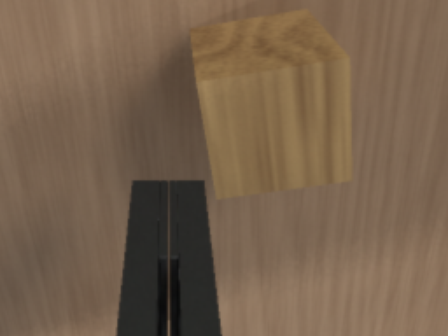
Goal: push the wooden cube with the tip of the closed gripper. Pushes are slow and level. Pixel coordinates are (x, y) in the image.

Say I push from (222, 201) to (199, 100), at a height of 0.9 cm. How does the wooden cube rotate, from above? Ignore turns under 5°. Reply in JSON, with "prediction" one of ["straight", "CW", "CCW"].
{"prediction": "CW"}
